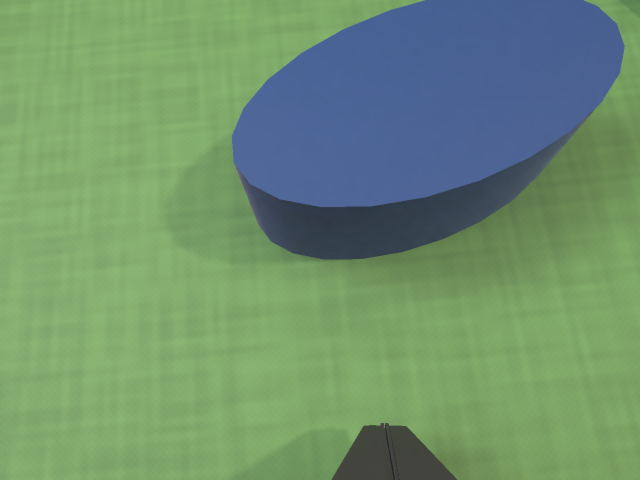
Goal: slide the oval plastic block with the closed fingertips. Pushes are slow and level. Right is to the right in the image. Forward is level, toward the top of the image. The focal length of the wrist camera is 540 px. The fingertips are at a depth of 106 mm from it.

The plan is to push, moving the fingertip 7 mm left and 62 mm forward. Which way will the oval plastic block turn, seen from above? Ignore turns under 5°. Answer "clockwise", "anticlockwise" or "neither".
clockwise

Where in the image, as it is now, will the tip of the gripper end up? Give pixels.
(342, 153)

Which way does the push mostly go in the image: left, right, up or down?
up

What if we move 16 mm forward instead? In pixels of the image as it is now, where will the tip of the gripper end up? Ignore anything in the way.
(381, 352)
